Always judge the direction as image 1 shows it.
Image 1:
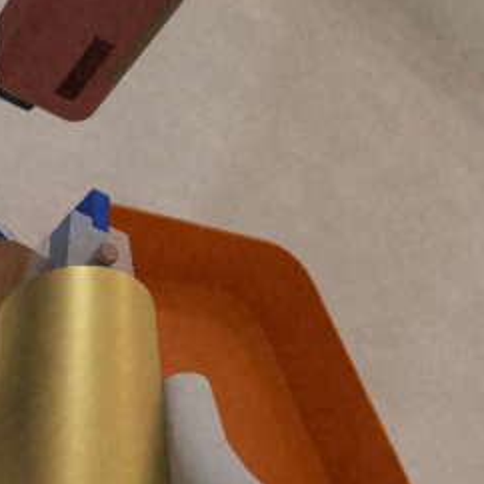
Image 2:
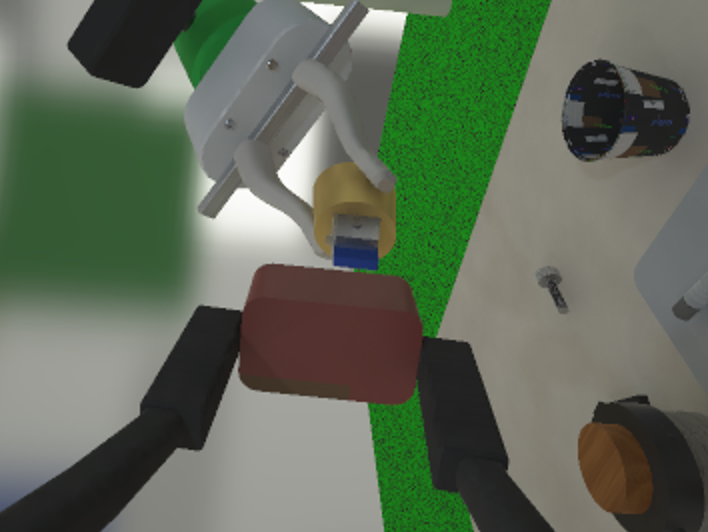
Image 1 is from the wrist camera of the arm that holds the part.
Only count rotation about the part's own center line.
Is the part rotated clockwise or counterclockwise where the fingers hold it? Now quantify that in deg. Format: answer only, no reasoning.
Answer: 32 deg clockwise

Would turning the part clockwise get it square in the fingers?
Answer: no
